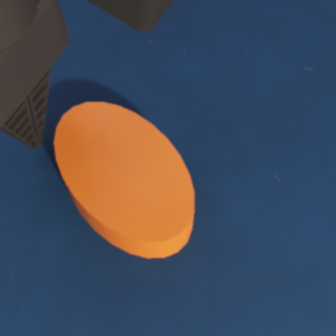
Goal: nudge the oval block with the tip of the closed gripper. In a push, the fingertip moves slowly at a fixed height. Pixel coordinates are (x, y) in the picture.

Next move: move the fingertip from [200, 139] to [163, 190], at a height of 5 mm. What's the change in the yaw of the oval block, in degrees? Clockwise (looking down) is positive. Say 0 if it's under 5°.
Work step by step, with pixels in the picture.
In the picture, it goes mostly down.
The center of mass is at [124, 177]. Projected to the push's height, it's at [125, 183].
The push's line passes right of the center of mass.
Pushing down, right of the center of mass, turns it clockwise.
Answer: 26
